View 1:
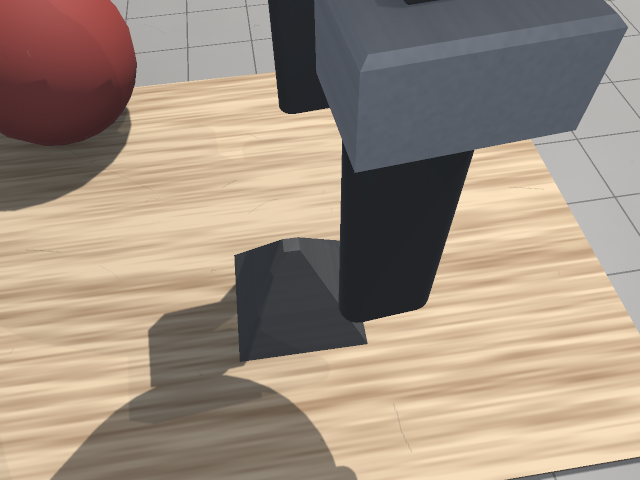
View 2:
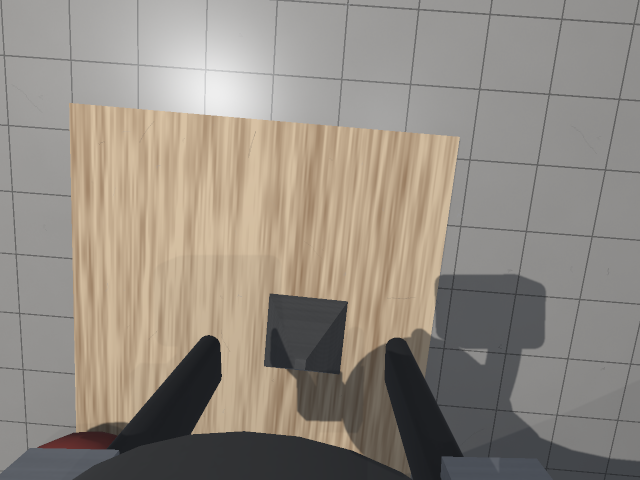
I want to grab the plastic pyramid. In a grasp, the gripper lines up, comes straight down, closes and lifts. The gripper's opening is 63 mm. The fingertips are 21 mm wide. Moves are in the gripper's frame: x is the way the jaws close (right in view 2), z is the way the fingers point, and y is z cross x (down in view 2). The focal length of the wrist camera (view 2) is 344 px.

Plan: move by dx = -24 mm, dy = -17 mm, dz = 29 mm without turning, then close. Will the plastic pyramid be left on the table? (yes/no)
yes

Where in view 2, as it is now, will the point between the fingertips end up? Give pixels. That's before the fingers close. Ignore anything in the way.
[256, 296]
